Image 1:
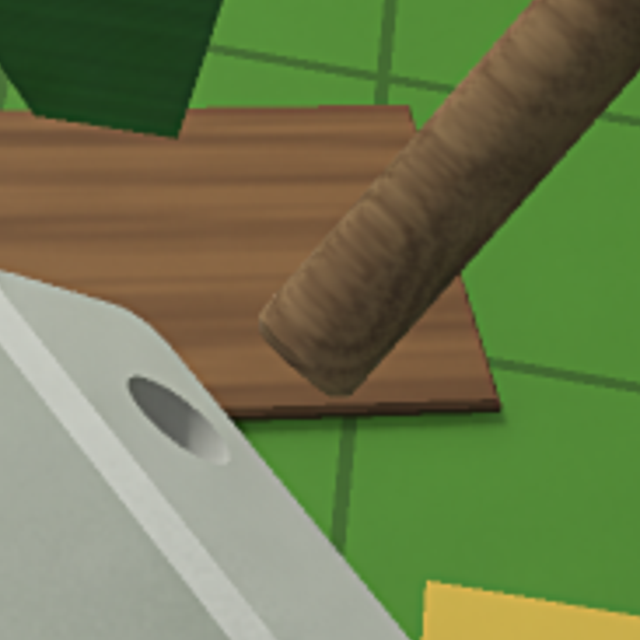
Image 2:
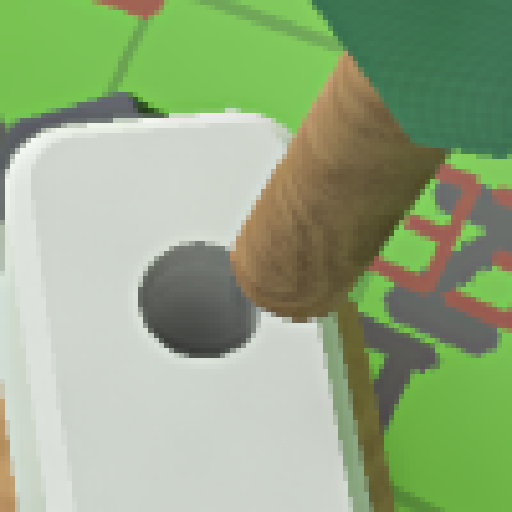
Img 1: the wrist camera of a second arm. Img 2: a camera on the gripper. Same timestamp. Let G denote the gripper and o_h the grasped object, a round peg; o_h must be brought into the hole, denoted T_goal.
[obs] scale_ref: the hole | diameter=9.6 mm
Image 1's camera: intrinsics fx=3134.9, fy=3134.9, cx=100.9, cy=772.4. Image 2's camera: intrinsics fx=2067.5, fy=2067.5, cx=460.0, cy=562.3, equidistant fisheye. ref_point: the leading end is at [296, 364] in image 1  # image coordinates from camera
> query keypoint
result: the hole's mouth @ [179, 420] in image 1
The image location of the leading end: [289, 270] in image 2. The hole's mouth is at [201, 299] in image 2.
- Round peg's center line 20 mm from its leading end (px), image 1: [477, 158]
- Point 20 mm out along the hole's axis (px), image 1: [348, 215]
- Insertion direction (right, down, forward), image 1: [-0.60, 0.69, 0.40]
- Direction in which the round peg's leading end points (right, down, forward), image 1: [-0.65, 0.72, 0.24]
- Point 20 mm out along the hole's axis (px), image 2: [234, 192]
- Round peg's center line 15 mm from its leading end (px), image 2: [354, 169]
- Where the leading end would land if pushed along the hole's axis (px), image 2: [273, 309]
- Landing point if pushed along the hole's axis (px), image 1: [230, 443]
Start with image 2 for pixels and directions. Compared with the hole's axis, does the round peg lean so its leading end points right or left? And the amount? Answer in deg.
6 degrees left
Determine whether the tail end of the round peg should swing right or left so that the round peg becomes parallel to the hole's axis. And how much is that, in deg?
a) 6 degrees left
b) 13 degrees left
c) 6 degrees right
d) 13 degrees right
a
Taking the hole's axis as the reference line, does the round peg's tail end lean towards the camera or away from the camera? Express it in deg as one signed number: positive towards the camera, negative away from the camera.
-8
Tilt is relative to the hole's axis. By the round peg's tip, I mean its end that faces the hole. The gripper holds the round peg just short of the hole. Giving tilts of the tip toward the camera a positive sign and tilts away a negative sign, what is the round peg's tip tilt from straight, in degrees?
+8°
